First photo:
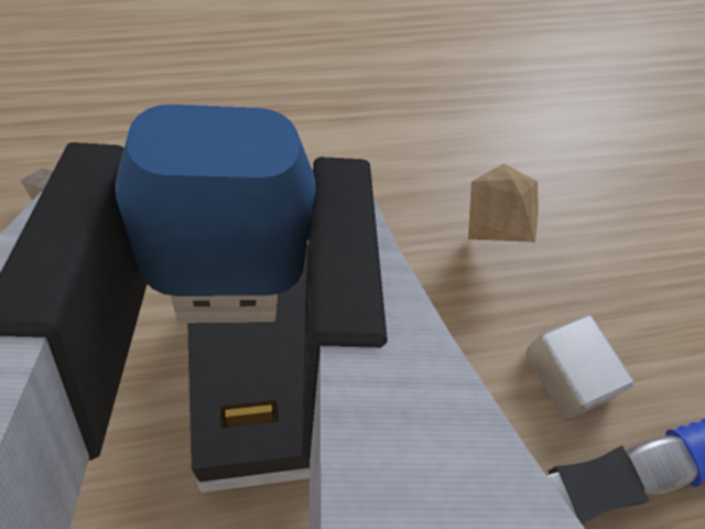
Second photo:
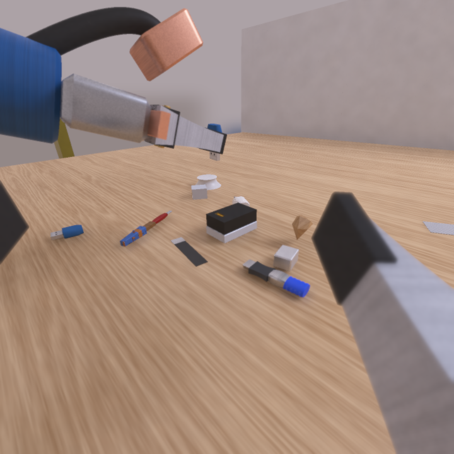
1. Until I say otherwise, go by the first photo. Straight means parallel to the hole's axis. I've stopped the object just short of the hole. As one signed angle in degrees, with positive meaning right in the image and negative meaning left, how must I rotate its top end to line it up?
-2°

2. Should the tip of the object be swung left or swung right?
It should be swung right.

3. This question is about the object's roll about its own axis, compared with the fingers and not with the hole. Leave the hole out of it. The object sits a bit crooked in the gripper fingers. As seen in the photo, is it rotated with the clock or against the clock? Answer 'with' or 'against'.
against

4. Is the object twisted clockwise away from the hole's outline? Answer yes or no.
Yes

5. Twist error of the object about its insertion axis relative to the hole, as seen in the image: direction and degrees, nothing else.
clockwise 4°

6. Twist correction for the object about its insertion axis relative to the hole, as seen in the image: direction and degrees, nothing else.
counterclockwise 4°

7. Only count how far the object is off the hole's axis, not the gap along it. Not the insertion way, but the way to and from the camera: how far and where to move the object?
3 mm farther from the camera

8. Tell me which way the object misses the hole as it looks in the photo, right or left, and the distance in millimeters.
Left, 1 millimeter
